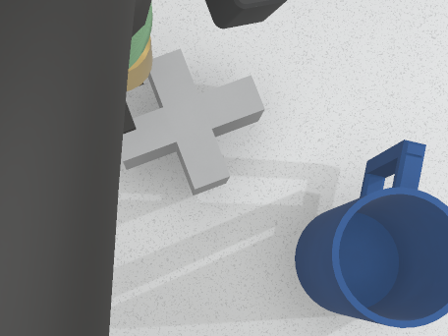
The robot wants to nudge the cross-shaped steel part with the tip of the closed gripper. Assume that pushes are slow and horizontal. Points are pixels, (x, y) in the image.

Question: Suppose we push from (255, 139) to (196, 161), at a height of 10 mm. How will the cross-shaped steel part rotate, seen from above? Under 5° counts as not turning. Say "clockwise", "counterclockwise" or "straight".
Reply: clockwise
